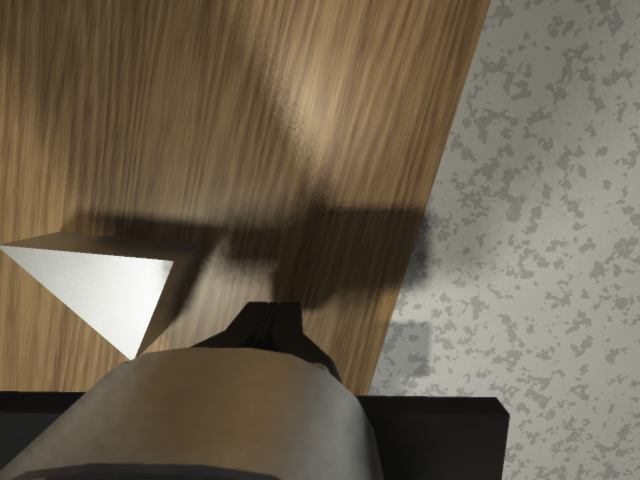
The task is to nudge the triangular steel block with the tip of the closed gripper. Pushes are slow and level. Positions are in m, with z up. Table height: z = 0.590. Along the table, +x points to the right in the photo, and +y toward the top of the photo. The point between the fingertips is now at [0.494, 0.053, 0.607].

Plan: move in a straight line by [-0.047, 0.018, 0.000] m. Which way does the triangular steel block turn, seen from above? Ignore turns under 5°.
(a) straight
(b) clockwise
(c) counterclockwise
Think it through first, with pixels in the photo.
The push goes from [274, 321] to [146, 276].
In the photo, it goes mostly left.
The center of mass is at [124, 279]. Projected to the push's height, it's at [119, 281].
The push's line passes above the center of mass.
Pushing left, above the center of mass, turns it counterclockwise.
Answer: c
